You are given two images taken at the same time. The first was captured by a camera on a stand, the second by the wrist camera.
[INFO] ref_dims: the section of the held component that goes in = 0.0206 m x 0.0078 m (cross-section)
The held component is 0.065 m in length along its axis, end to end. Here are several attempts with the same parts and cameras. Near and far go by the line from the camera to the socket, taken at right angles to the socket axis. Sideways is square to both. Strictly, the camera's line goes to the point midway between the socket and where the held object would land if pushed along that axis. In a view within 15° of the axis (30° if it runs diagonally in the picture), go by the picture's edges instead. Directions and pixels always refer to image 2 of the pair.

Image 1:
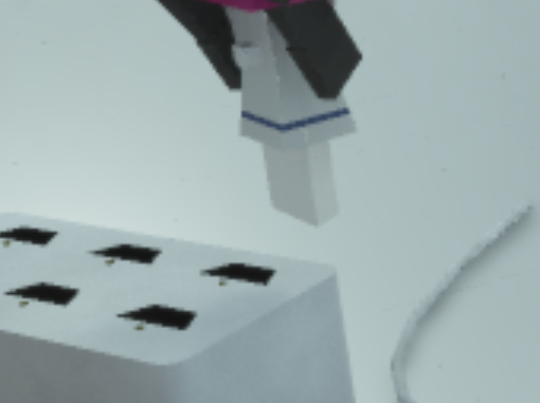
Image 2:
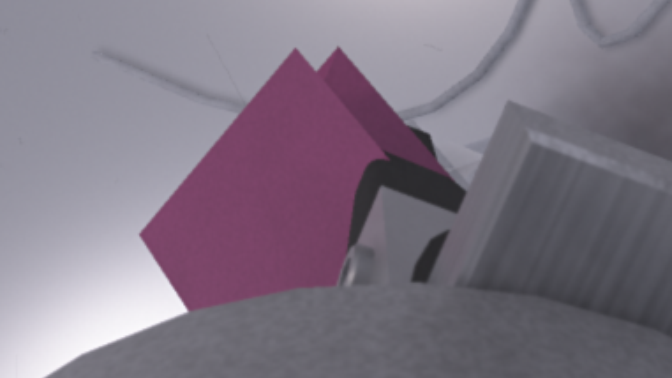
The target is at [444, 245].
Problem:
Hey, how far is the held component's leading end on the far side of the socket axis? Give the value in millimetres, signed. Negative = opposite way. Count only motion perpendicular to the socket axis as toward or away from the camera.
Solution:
-16.4
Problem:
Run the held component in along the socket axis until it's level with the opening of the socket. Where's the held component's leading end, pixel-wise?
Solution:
[472, 162]
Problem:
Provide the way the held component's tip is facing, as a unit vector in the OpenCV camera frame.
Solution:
[0.52, 0.03, 0.85]

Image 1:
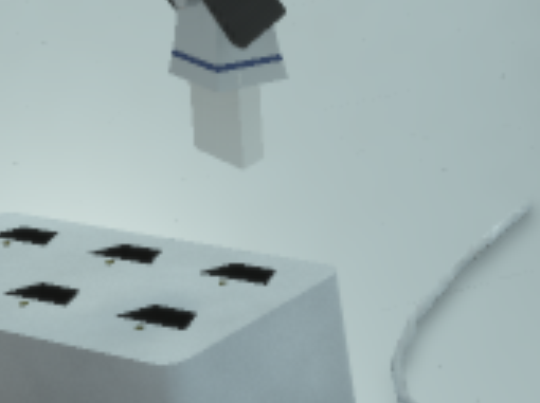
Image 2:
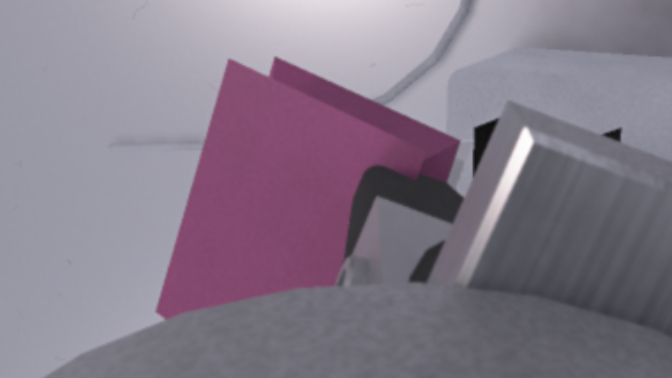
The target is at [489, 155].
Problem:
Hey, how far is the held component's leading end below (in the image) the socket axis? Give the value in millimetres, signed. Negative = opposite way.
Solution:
-1.9
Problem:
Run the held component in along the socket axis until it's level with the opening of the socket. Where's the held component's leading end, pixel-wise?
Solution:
[484, 147]
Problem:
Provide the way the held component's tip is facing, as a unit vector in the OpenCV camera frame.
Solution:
[0.52, 0.03, 0.85]

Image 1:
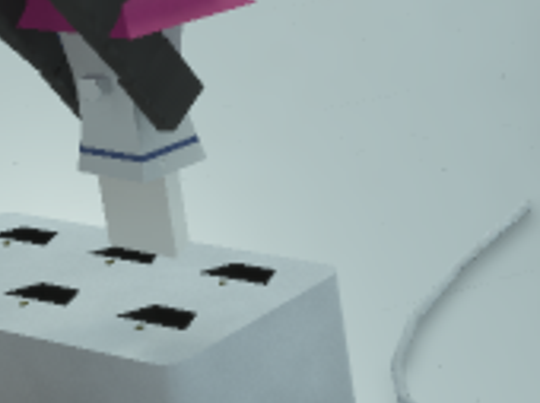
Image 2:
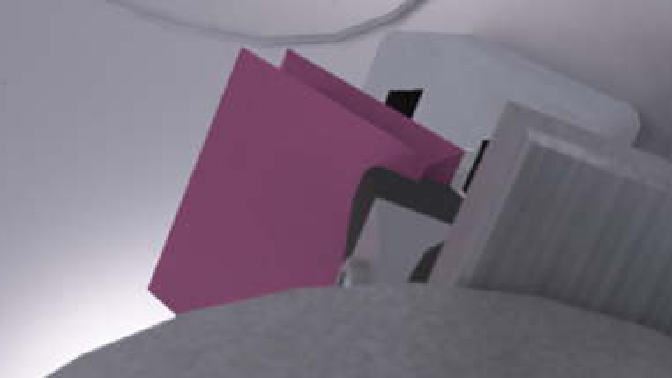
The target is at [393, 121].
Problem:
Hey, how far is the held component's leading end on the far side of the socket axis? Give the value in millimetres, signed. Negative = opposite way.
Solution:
-16.5
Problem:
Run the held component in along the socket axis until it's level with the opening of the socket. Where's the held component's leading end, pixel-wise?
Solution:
[471, 172]
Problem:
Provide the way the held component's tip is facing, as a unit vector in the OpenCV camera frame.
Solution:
[0.54, 0.06, 0.84]

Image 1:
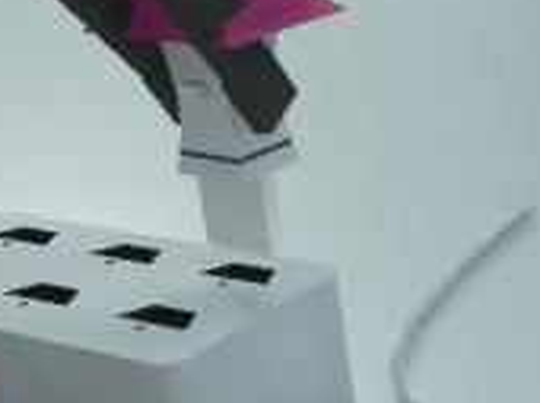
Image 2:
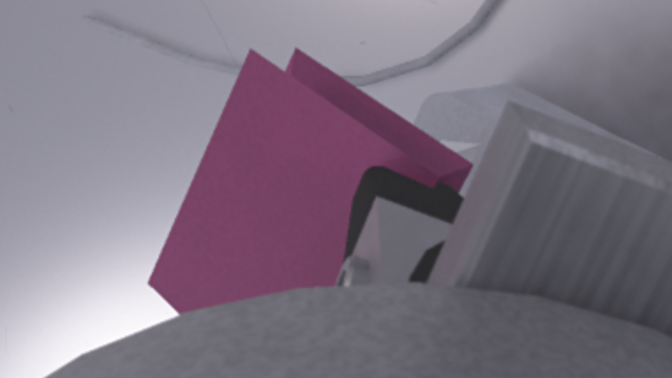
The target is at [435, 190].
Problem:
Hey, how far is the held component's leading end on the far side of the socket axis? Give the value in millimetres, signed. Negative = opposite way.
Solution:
-8.2
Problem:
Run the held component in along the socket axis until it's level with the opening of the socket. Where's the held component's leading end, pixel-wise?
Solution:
[461, 168]
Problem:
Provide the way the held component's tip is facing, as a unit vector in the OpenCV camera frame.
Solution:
[0.53, 0.03, 0.85]

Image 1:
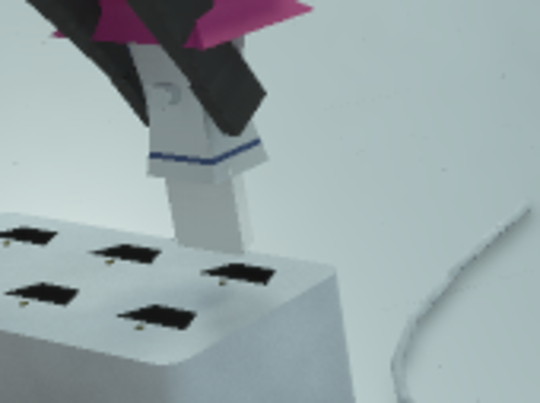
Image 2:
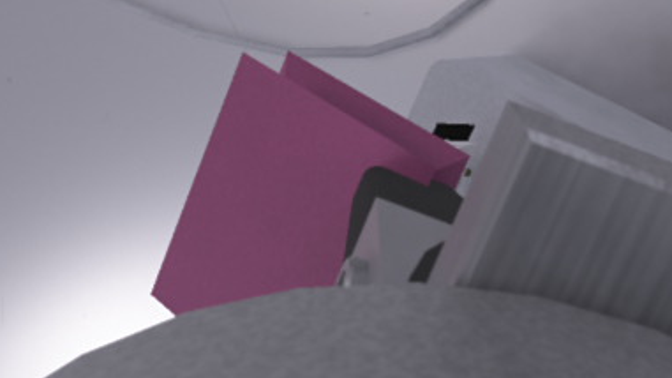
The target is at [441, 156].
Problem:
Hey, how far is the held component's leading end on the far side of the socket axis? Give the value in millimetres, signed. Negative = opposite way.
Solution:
-3.2
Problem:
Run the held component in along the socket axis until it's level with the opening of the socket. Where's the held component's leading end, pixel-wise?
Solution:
[459, 168]
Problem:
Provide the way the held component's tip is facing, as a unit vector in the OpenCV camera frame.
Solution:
[0.52, 0.03, 0.85]

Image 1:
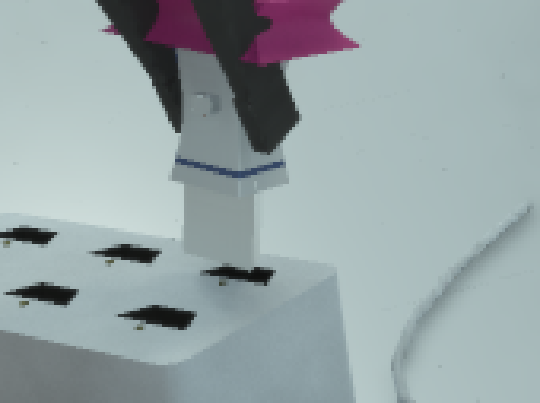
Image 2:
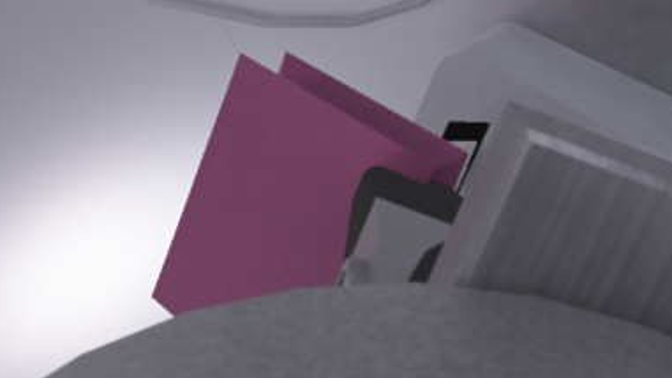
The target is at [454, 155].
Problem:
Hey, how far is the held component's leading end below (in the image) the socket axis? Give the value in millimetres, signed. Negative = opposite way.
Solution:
+3.6
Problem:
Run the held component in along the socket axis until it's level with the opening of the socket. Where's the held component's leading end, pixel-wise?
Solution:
[448, 169]
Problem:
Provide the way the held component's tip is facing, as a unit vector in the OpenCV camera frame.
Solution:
[0.52, 0.03, 0.85]
